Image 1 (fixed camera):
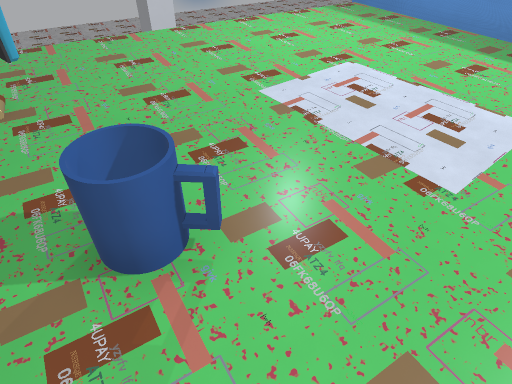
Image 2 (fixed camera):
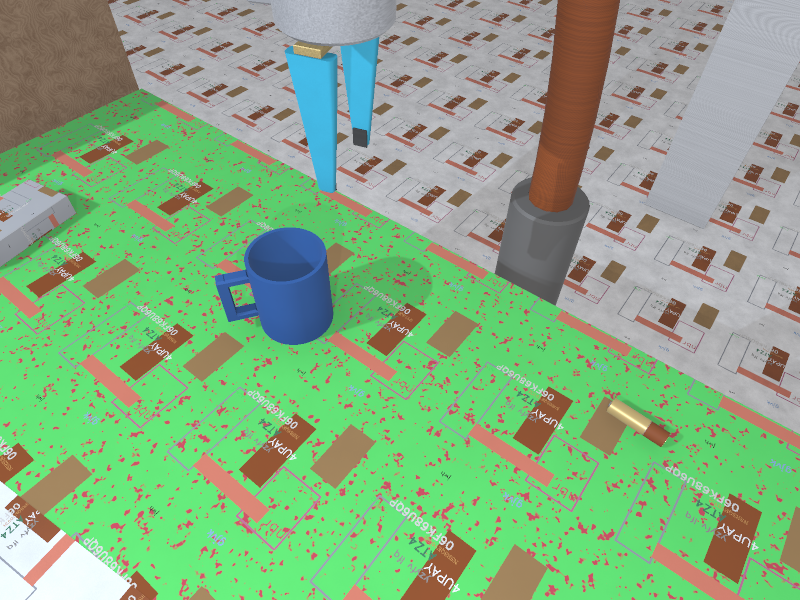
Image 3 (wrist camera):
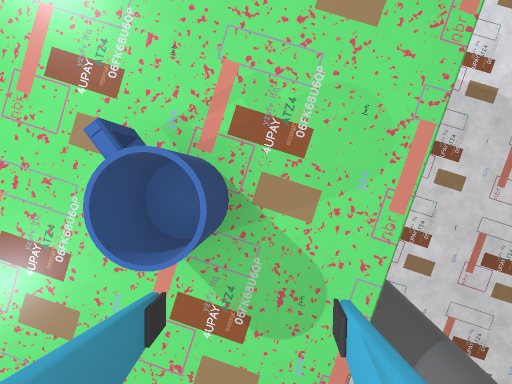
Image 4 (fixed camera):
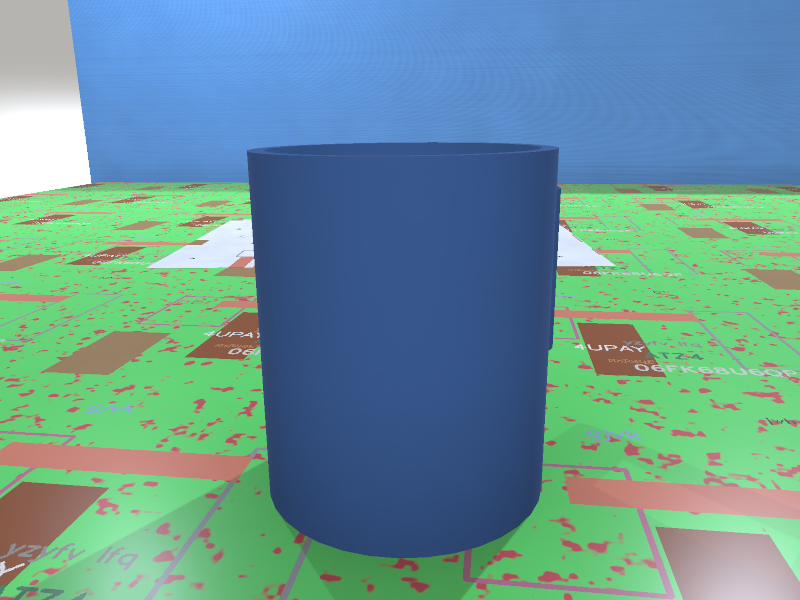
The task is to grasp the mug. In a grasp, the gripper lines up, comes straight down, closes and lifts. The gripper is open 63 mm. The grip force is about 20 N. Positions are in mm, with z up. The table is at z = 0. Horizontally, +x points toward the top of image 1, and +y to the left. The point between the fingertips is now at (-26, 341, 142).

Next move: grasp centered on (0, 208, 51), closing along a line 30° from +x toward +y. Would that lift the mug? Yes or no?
No
